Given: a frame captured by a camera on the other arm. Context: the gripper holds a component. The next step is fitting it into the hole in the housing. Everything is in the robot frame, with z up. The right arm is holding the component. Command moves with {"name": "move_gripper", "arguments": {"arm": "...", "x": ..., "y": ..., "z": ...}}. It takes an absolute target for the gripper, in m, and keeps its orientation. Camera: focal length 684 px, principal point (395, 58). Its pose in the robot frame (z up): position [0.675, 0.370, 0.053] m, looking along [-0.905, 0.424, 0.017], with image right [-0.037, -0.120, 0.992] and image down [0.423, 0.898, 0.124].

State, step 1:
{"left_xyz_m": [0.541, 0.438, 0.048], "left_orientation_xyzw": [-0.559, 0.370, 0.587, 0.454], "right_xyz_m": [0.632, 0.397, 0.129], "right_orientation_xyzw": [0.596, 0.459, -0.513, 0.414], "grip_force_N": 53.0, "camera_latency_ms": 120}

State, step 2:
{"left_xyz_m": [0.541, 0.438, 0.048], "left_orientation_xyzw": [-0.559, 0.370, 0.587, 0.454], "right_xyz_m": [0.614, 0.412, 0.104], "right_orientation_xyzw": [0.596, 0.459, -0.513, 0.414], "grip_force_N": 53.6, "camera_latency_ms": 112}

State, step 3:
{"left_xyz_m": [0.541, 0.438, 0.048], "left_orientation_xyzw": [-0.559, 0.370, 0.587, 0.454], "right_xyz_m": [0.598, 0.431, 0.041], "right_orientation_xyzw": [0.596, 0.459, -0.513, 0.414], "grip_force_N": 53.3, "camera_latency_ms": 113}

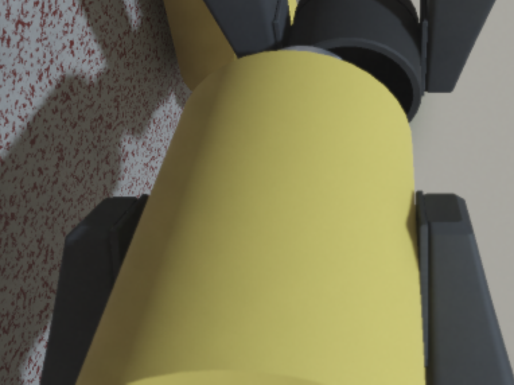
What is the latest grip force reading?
53.3 N
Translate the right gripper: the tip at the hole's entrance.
{"name": "move_gripper", "arguments": {"arm": "right", "x": 0.596, "y": 0.432, "z": 0.050}}
